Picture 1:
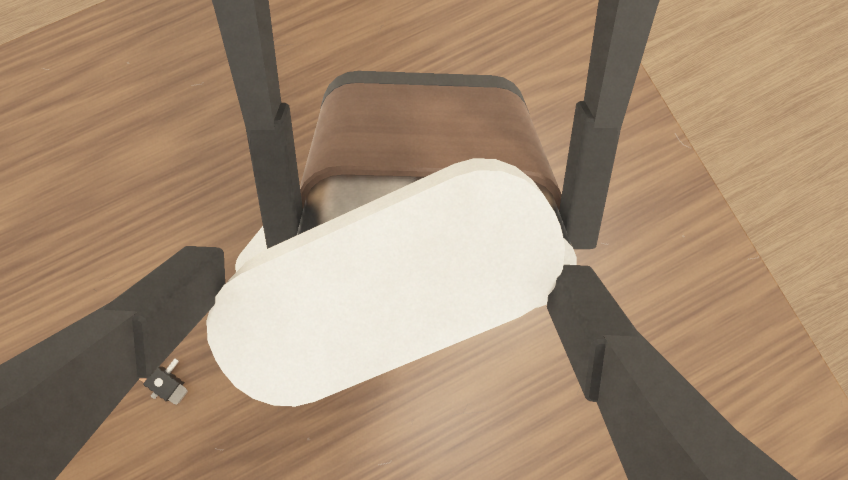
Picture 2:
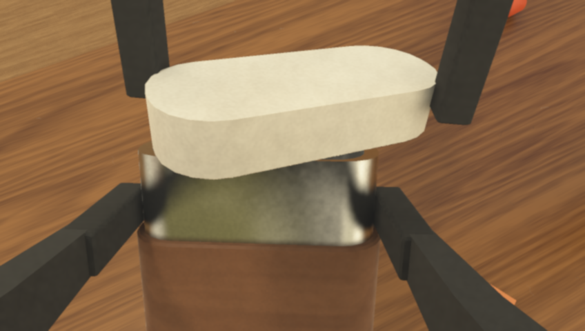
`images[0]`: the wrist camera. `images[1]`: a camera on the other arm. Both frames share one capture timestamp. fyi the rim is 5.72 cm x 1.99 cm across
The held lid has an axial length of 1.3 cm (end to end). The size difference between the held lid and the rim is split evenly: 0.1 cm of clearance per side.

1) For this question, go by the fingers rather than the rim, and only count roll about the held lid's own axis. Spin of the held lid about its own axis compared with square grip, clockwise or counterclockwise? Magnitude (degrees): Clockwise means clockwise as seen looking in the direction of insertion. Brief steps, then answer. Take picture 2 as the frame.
Across its leading end, its midline runs from (154, 152) to (411, 107)
Square in the fingers, that would run from (159, 115) to (438, 139)
So it's rolled about 28° counterclockwise
Answer: 28 degrees counterclockwise

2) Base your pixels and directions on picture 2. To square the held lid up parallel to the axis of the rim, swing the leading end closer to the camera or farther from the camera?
closer

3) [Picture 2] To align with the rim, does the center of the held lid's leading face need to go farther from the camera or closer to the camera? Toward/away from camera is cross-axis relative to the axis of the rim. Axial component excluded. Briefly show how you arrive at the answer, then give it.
Picture 2: leading end at (298, 127), rim at (259, 148)
Picture 1: leading end at (387, 271), rim at (435, 269)
Let g be the gap along the axis, d the offset away from picture 2's camera, and s the offset to the right in picture 2
s ≈ 9.3 mm
In picture 2 it looks 4.7 mm out along the axis: 0.97 g + 0.25 d - 0.01 s = 4.7
In picture 1 it looks -0.3 mm out along the axis: 0.61 g + 0.79 d - 0.03 s = -0.3
Solving: g = 6.2 mm, d = -4.8 mm
Answer: farther

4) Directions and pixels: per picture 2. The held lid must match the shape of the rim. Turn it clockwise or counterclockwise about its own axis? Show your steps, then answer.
Across its leading end, its midline runs from (154, 152) to (411, 107)
Matched to the rim, that would run from (159, 115) to (438, 139)
So it's rolled about 28° counterclockwise
Answer: clockwise
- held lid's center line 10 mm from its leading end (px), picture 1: (382, 290)
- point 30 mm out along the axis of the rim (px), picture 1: (442, 382)
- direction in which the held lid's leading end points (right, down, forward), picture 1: [0.02, -0.28, 0.96]
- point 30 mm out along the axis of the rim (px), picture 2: (258, 16)
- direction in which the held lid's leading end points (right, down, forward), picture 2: [-0.07, 0.82, 0.57]
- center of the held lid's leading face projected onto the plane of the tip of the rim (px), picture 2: (298, 153)
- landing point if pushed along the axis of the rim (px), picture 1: (387, 252)
